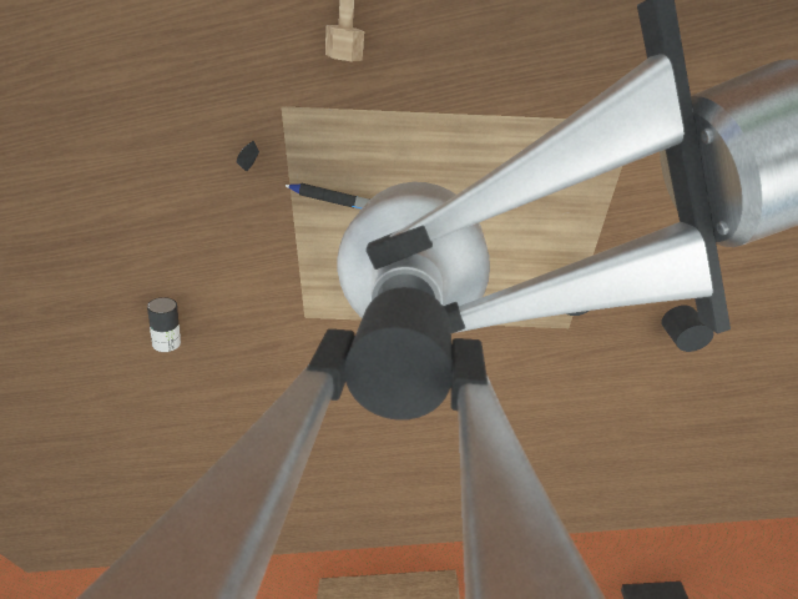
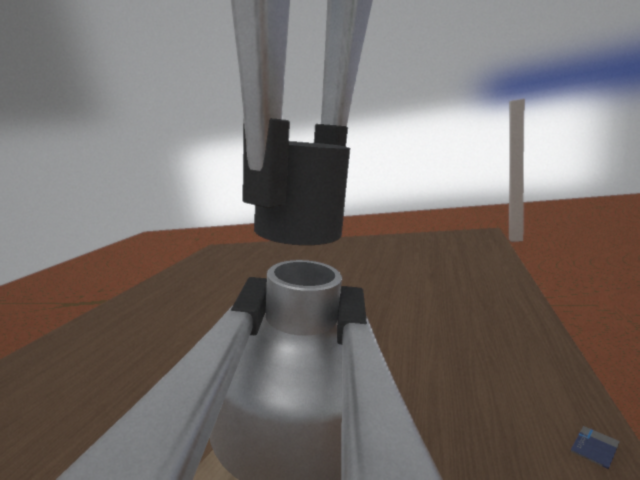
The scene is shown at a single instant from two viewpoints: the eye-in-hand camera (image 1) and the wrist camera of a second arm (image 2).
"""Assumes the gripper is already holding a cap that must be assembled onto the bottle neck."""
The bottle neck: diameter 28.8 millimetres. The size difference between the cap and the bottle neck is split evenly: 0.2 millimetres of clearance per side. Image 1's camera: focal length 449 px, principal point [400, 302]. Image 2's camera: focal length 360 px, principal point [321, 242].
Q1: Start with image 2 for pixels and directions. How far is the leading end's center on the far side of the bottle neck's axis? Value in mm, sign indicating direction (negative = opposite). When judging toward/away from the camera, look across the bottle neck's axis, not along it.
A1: +0.4
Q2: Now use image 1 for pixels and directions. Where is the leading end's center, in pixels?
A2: [406, 328]
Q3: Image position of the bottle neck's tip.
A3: [406, 302]
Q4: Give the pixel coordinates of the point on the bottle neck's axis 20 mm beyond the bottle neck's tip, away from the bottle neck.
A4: [401, 324]
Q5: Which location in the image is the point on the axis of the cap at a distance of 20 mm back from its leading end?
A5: [401, 356]
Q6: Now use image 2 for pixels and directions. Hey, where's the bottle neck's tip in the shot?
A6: [304, 273]
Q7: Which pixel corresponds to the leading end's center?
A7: [298, 231]
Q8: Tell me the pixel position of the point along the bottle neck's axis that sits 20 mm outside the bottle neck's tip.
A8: [308, 222]
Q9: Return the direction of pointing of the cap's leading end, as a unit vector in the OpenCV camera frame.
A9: [-0.08, 0.95, 0.30]
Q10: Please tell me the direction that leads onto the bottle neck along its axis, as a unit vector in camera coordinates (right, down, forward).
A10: [-0.08, 0.95, 0.30]
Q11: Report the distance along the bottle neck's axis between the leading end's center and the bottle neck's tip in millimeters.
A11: 16.2 mm
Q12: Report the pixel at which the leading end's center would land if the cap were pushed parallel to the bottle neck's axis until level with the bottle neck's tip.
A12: [295, 272]
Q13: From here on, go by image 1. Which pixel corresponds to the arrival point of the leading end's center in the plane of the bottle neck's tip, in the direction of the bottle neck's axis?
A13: [409, 310]
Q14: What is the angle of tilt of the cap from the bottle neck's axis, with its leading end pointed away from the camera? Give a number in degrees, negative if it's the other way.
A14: 0.0
